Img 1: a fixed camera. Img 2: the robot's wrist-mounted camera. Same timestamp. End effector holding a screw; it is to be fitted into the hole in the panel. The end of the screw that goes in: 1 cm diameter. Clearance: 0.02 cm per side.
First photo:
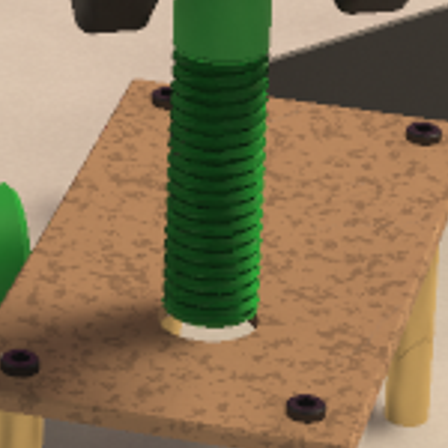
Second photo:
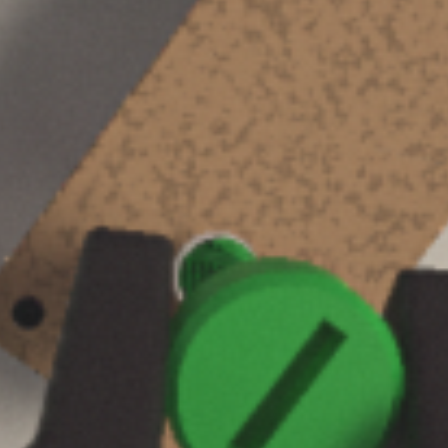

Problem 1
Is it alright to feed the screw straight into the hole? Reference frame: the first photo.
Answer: Yes. It's lined up and straight, so push it straight in.

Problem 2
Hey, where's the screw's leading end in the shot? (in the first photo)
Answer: (210, 307)

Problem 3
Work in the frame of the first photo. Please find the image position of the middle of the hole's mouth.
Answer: (207, 317)

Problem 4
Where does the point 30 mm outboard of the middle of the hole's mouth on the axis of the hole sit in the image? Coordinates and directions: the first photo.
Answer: (219, 47)

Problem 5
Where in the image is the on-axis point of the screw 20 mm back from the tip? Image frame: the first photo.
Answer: (217, 127)

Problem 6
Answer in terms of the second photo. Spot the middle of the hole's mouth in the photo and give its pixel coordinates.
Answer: (216, 275)

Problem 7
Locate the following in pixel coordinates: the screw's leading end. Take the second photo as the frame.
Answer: (219, 277)

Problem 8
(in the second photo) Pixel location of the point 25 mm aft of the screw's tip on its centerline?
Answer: (241, 316)

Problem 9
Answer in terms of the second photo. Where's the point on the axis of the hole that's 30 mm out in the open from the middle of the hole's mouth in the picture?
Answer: (243, 325)

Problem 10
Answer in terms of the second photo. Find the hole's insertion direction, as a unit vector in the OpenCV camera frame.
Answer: [-0.11, -0.19, 0.98]

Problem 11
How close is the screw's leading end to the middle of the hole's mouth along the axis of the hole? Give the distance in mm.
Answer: 1 mm

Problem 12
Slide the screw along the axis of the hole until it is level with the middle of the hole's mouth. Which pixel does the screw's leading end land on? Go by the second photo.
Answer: (218, 276)

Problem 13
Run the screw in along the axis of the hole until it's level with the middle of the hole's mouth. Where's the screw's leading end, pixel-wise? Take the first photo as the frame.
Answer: (209, 317)

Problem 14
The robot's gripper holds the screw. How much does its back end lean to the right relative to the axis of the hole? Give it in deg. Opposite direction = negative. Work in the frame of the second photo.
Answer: 0.1
